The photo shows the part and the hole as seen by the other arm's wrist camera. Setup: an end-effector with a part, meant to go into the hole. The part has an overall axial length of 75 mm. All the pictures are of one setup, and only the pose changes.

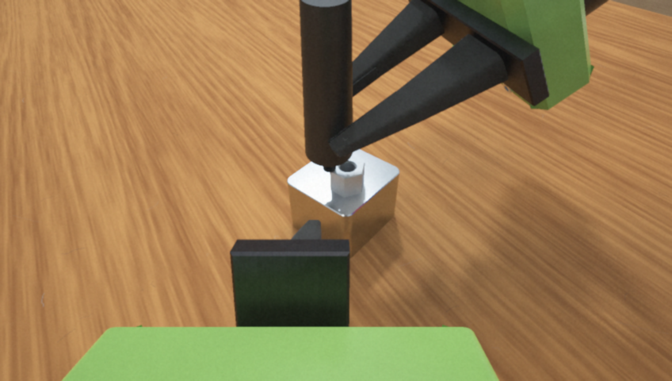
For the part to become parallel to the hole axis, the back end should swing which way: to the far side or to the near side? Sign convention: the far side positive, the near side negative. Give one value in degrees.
8

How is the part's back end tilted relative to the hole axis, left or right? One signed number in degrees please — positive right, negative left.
0

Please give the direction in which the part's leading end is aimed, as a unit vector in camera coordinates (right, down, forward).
[0.00, 0.65, 0.76]

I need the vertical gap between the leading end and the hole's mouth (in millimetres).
0.5

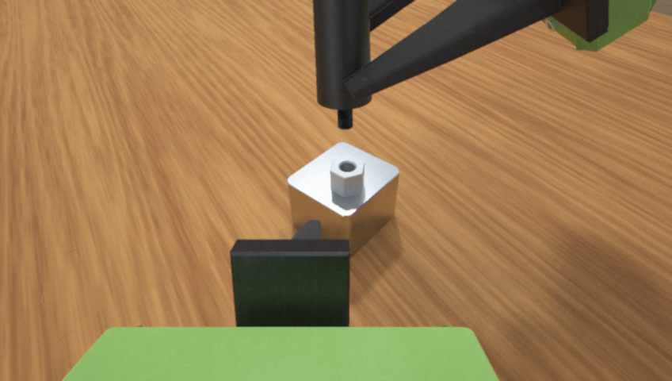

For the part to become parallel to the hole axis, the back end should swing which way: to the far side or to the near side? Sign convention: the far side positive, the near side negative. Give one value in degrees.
-7

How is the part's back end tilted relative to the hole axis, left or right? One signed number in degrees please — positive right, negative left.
-2

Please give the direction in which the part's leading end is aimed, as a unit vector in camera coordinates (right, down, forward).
[0.05, 0.82, 0.58]

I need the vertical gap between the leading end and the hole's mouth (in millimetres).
26.8

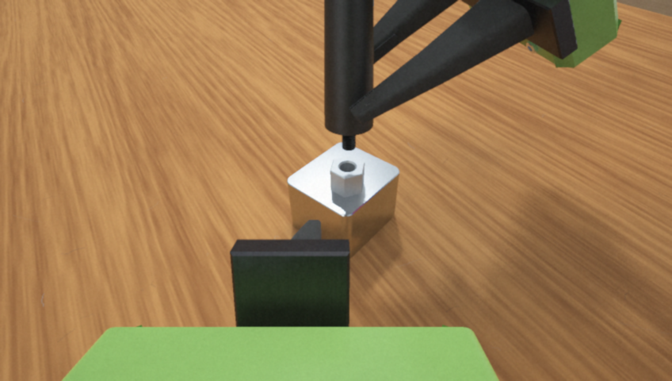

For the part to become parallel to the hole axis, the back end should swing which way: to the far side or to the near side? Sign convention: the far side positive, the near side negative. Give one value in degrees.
-6

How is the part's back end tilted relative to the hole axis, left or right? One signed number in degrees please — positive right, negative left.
0

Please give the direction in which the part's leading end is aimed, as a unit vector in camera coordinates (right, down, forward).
[0.02, 0.80, 0.59]

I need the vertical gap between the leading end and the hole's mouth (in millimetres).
10.0

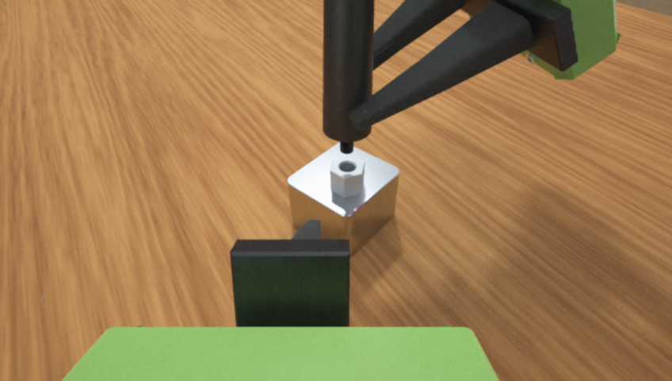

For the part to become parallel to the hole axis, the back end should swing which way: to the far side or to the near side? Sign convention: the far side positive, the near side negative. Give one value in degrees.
0

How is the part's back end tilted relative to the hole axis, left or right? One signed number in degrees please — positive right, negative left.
0

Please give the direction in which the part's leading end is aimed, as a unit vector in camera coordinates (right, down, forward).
[0.01, 0.74, 0.67]

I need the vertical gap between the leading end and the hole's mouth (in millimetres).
8.9

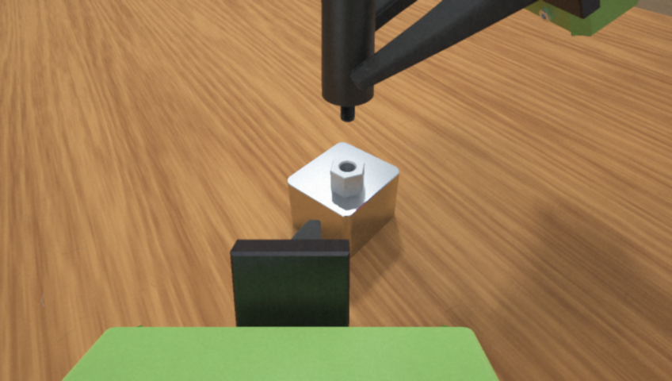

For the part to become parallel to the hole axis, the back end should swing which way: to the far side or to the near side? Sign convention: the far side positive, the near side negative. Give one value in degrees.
0

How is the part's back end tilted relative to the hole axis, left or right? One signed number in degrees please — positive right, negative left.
0

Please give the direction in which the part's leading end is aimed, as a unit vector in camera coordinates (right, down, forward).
[0.01, 0.74, 0.67]

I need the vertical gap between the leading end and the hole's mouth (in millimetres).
24.6

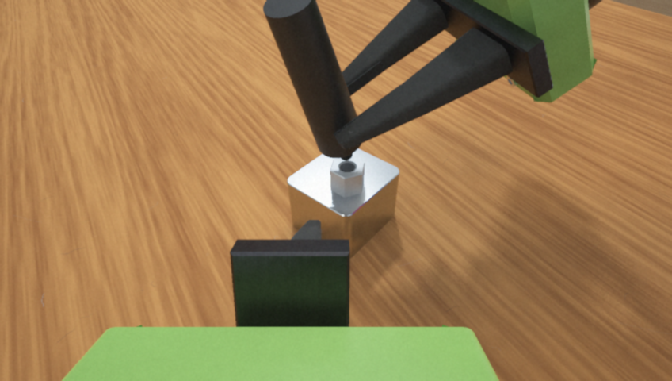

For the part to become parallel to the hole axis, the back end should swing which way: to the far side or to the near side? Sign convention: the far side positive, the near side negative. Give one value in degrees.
14

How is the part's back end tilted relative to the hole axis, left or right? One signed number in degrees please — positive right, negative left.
-14

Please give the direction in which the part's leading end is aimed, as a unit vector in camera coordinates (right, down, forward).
[0.25, 0.54, 0.80]

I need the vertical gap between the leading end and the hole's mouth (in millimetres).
3.2

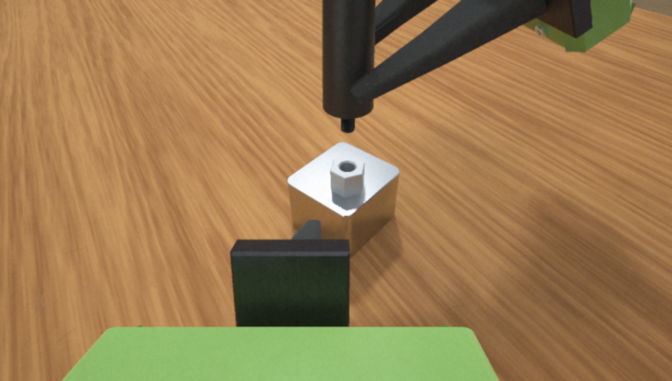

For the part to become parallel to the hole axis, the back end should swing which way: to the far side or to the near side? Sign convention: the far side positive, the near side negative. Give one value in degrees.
0

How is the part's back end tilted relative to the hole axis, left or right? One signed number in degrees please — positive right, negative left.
0

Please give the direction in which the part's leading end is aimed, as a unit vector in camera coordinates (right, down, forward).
[0.01, 0.74, 0.67]

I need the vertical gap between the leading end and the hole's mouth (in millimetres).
19.4
